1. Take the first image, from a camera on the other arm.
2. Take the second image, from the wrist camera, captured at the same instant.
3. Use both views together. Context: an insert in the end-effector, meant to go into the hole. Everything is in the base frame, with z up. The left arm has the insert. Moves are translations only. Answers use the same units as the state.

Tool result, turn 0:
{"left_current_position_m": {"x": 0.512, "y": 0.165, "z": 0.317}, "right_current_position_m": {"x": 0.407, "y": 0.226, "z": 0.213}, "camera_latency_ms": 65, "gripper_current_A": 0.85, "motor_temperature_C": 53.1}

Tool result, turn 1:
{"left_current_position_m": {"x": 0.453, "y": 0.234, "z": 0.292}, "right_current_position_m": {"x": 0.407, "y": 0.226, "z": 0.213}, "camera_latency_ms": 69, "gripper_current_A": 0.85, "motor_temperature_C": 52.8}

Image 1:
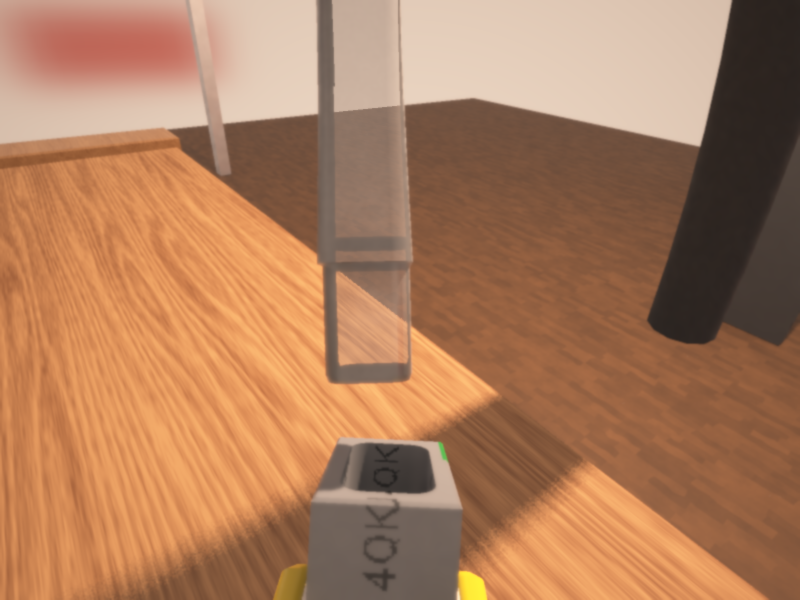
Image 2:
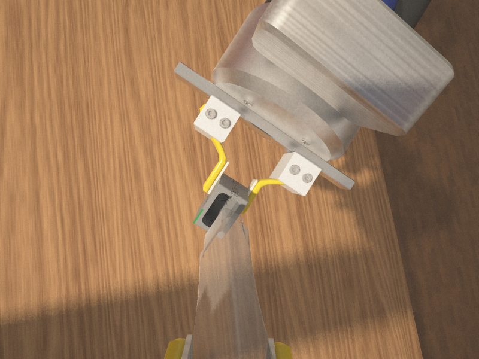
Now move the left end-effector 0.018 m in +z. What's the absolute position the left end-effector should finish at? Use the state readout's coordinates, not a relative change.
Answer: {"x": 0.453, "y": 0.234, "z": 0.310}

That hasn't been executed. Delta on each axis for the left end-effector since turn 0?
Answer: {"x": -0.059, "y": 0.069, "z": -0.025}

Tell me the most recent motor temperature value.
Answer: 52.8 C
